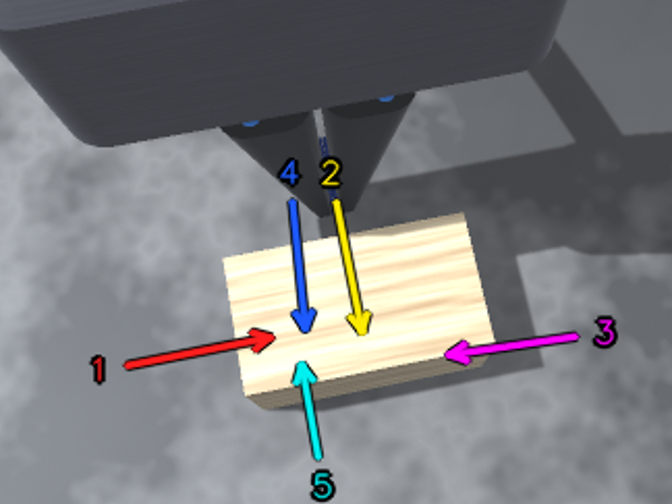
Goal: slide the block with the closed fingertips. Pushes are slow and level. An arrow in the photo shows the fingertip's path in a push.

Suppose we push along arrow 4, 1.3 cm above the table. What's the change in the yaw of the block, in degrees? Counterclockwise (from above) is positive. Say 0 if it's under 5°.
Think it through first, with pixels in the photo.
The push goes from (292, 201) to (305, 328).
In the photo, it goes mostly down.
The center of mass is at (359, 315).
The push's line passes left of the center of mass.
Pushing down, left of the center of mass, turns it counterclockwise.
Answer: 29
